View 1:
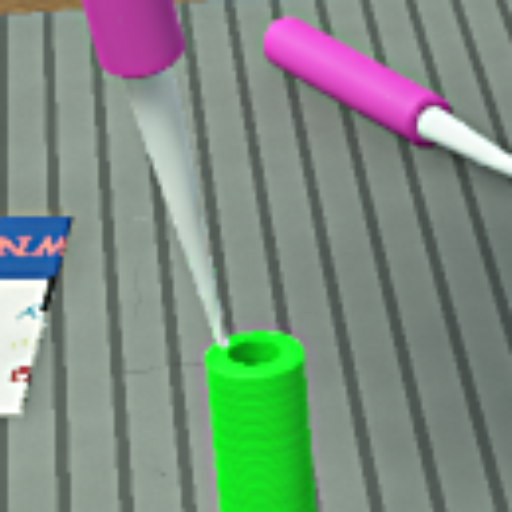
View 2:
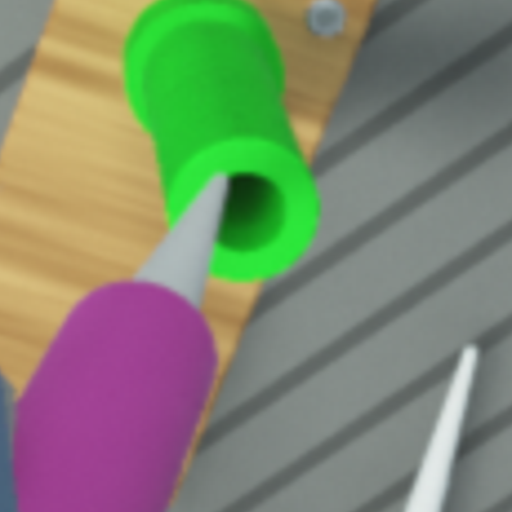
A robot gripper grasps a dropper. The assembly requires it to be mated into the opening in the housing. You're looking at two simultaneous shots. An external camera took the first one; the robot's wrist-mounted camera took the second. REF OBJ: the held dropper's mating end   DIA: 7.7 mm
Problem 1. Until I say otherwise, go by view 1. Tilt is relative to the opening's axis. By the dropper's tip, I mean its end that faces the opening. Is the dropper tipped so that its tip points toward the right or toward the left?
Its tip points toward the right.
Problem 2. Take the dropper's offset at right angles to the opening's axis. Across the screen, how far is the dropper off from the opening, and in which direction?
4.5 mm to the left
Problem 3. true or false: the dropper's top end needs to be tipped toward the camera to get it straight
false
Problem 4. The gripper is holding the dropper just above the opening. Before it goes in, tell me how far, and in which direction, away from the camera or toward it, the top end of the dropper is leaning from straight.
8 degrees, toward the camera
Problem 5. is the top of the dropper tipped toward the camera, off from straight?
yes
